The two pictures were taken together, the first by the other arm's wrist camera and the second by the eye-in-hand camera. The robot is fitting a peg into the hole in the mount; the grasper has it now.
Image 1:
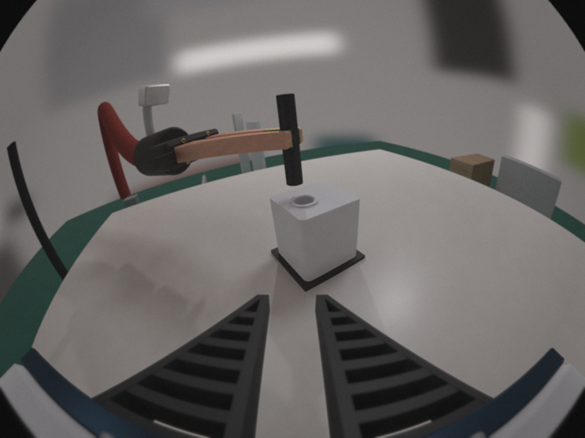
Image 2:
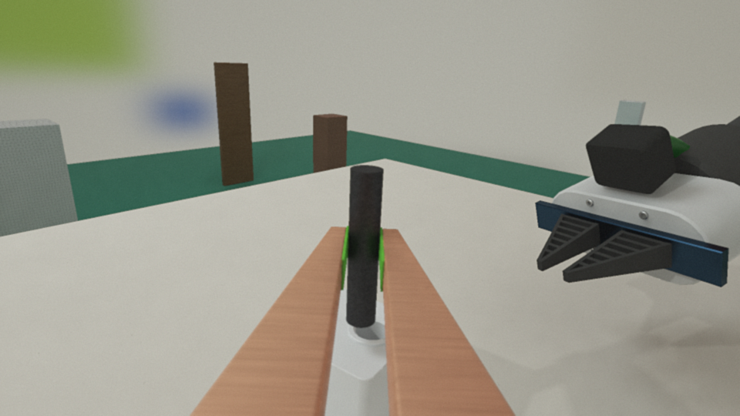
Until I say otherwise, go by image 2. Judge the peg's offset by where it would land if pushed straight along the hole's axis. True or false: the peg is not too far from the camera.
True

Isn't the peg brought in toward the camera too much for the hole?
Yes
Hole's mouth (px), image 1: (303, 199)
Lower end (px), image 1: (294, 183)
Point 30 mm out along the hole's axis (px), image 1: (300, 162)
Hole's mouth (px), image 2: (371, 328)
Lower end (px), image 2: (360, 319)
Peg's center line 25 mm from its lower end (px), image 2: (362, 269)
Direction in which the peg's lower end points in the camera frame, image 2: [-0.04, 0.94, 0.33]
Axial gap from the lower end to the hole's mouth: 11 mm
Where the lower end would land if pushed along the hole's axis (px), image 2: (359, 340)
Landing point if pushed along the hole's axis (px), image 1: (296, 195)
